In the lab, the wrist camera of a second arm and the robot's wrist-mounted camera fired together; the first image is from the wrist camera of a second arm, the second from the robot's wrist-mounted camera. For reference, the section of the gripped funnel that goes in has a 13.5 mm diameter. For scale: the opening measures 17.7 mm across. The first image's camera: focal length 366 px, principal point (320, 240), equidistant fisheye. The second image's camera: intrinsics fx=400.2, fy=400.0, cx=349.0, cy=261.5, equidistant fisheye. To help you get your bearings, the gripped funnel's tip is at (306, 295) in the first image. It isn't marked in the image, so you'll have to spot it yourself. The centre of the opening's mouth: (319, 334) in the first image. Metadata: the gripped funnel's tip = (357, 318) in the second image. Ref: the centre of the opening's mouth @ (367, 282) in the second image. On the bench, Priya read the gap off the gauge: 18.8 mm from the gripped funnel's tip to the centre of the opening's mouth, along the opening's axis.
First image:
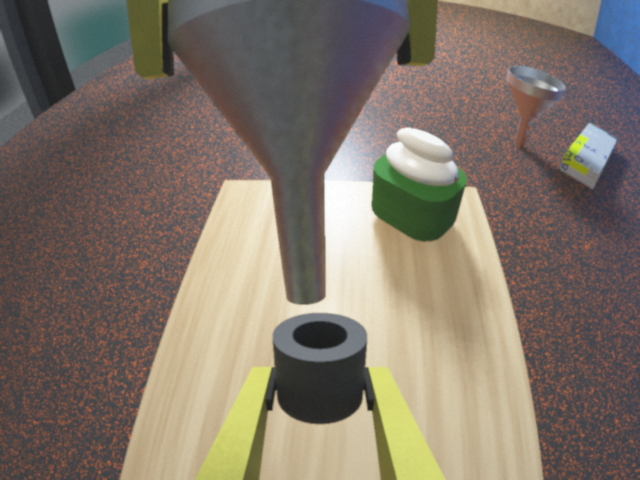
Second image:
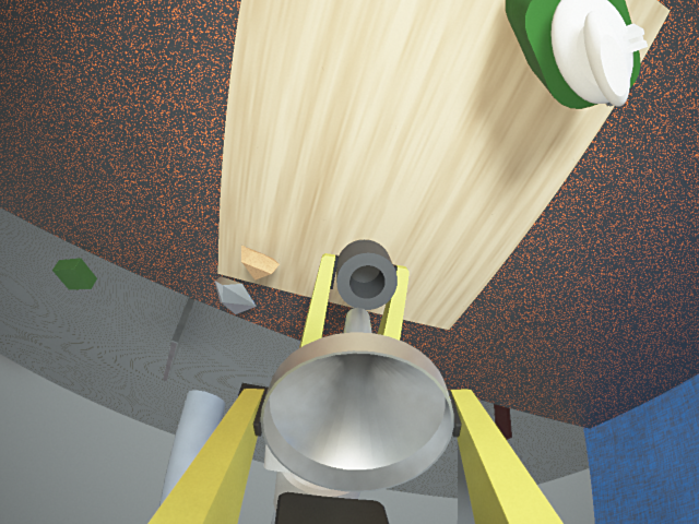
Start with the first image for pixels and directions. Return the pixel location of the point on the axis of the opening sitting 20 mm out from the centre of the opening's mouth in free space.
(319, 276)

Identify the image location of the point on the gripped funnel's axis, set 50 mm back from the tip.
(293, 103)

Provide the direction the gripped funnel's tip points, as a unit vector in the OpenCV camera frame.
[0.05, 0.95, 0.29]

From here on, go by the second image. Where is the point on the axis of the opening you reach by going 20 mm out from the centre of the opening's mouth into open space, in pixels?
(370, 298)

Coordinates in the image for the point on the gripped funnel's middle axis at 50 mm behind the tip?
(357, 381)

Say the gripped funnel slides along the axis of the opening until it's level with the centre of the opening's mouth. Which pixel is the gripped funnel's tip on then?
(355, 301)

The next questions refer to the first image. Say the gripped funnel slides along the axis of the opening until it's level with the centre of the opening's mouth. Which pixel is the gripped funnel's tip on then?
(307, 353)

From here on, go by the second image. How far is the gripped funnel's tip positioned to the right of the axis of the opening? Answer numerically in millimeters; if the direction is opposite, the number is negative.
-7.3

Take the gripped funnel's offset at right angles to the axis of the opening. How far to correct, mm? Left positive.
-7.3 mm

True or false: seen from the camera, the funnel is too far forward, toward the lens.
False

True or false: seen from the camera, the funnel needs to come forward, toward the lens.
True
